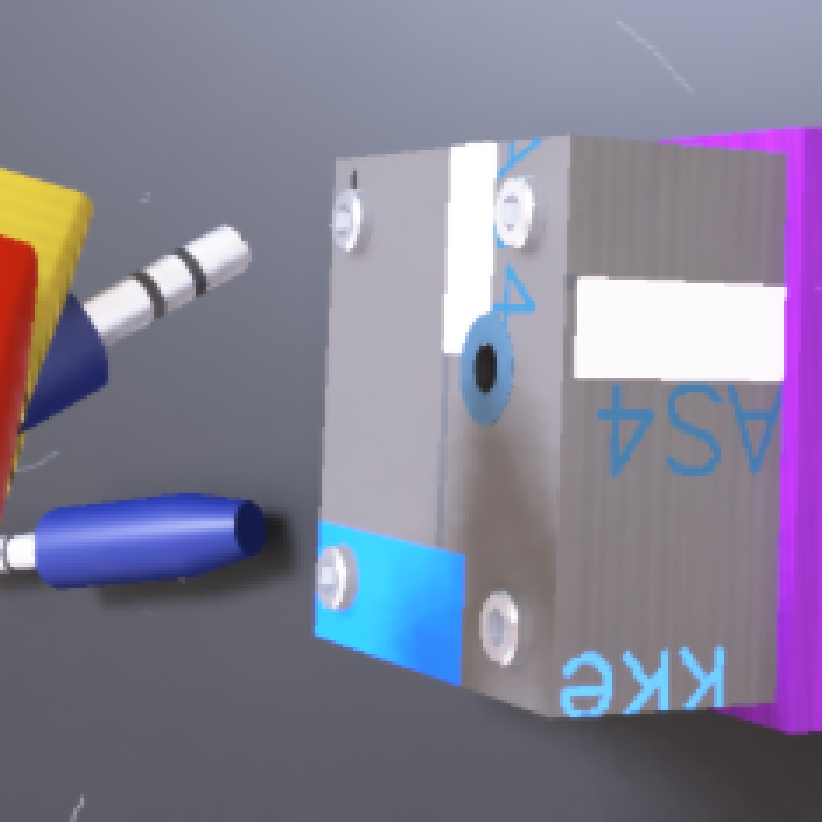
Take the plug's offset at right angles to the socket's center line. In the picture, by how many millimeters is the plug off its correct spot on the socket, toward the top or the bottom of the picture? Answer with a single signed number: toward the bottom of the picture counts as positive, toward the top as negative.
-8.3 mm
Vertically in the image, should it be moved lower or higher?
Lower
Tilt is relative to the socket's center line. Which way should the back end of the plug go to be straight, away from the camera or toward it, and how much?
Away from the camera, 8 degrees.
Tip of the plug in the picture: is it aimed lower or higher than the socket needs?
higher
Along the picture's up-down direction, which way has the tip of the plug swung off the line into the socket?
Upward
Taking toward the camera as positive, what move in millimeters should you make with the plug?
-1.9 mm
